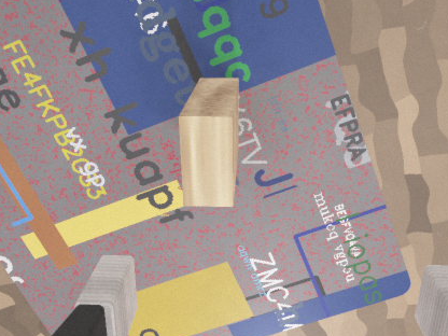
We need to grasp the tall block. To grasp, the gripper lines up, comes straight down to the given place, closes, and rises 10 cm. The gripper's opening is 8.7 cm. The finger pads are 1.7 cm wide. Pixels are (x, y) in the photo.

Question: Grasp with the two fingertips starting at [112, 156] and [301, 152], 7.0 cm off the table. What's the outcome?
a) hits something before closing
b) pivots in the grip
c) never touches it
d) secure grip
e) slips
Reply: d
